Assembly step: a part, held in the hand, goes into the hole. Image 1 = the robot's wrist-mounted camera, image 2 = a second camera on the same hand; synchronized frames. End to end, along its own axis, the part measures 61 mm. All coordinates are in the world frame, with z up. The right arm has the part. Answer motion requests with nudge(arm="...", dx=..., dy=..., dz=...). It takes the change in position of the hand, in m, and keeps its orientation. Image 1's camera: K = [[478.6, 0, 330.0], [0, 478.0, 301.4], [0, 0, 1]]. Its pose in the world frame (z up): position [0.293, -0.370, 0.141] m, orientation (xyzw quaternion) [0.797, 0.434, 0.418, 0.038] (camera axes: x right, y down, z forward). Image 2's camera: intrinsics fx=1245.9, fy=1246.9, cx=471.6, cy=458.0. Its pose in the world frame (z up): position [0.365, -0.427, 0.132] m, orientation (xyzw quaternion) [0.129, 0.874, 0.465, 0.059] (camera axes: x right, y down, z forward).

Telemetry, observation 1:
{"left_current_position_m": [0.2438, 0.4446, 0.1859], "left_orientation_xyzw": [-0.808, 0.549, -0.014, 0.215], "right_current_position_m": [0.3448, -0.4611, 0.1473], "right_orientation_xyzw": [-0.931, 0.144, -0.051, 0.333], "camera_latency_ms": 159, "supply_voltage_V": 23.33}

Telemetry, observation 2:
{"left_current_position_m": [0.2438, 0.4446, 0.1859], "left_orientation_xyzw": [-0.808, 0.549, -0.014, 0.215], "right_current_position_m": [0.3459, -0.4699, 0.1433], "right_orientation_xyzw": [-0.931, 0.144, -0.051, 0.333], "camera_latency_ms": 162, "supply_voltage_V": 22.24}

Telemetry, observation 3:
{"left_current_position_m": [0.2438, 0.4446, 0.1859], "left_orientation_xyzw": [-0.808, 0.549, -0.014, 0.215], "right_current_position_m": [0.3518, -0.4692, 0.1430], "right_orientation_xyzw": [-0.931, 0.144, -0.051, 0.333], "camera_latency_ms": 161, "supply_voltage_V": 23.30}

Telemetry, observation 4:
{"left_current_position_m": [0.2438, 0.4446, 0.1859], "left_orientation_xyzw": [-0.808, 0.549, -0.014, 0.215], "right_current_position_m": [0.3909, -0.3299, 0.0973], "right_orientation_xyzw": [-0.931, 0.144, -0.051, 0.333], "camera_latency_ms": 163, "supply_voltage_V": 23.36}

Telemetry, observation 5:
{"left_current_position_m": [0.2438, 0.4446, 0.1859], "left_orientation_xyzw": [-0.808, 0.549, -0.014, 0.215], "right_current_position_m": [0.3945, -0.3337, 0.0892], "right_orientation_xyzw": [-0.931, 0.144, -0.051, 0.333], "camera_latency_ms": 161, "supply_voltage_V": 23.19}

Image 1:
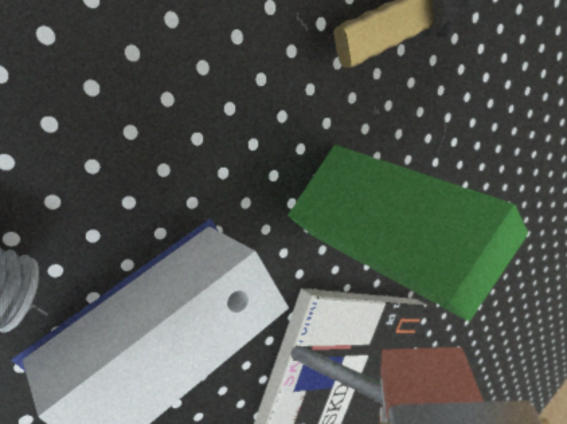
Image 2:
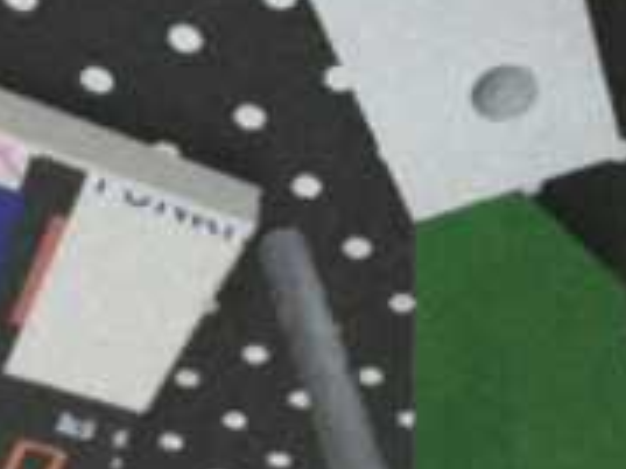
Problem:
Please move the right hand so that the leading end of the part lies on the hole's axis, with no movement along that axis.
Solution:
nudge(arm="right", dx=-0.0262, dy=-0.0060, dz=-0.0035)
